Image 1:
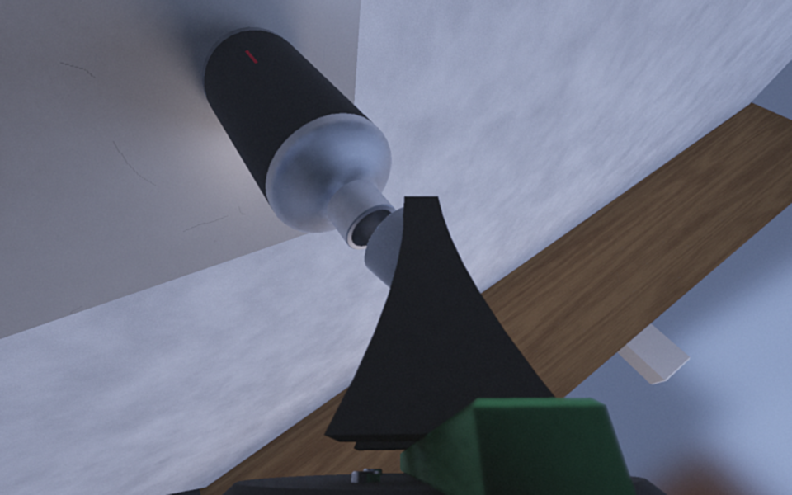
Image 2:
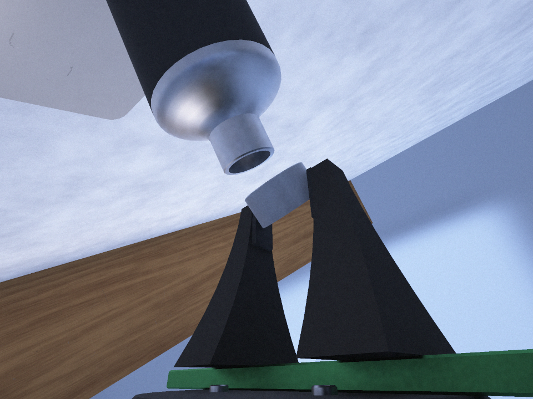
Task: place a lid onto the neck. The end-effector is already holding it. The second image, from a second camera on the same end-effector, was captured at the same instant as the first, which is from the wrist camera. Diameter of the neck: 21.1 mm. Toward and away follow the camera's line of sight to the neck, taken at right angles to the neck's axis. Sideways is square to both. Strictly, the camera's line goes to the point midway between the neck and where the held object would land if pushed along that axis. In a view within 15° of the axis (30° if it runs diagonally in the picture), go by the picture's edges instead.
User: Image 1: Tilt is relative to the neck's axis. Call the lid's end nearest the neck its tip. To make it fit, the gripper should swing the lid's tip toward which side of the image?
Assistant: Right
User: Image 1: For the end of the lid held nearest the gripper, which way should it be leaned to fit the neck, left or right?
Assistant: left
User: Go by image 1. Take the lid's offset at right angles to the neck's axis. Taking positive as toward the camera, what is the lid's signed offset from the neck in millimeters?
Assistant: +4.2 mm
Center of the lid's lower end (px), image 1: (392, 239)
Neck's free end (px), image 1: (372, 228)
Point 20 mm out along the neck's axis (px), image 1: (405, 269)
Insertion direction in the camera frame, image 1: [-0.55, -0.69, 0.47]
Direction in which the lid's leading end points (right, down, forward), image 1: [-0.69, -0.56, 0.45]
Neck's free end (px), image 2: (249, 162)
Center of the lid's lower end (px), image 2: (272, 181)
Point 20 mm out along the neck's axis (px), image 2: (271, 209)
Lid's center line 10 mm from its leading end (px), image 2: (288, 203)
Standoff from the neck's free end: 10.8 mm
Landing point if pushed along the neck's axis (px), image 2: (260, 155)
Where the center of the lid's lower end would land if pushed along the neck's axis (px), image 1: (375, 217)
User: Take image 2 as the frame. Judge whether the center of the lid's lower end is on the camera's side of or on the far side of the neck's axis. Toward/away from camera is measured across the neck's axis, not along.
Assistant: Camera's side
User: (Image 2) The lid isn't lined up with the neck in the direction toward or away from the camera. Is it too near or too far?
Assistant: Too near
